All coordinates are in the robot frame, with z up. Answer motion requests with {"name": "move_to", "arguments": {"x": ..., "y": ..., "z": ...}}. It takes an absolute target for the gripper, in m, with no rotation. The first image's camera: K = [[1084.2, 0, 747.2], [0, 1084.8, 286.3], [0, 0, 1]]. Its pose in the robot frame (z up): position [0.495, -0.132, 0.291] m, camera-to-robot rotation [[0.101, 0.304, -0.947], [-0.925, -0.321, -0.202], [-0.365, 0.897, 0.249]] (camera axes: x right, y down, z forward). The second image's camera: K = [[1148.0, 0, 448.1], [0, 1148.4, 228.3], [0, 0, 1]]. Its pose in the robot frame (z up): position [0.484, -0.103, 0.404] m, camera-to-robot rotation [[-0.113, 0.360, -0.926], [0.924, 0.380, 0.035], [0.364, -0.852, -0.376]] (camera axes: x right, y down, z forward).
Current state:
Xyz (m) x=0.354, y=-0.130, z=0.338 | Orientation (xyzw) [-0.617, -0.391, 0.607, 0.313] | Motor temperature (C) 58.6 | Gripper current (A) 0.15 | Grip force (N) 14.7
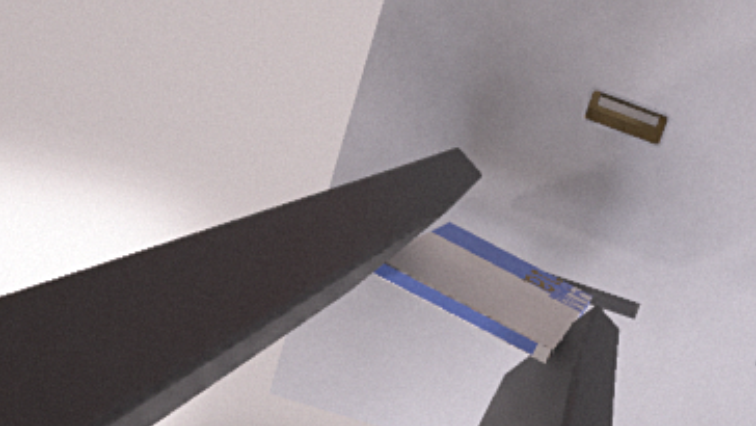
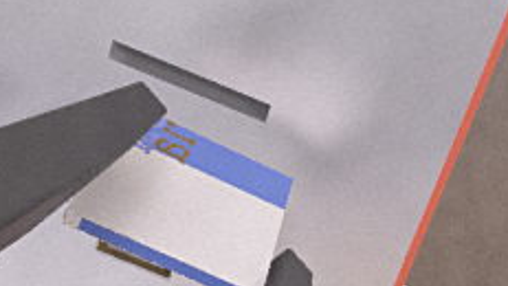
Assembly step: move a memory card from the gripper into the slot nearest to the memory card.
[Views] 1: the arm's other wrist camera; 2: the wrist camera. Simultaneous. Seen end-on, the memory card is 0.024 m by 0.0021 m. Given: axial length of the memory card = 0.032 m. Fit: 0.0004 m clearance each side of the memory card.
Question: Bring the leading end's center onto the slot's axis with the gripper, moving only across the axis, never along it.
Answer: {"name": "move_to", "arguments": {"x": 0.354, "y": -0.138, "z": 0.342}}
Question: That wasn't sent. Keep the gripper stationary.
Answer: {"name": "move_to", "arguments": {"x": 0.354, "y": -0.130, "z": 0.338}}
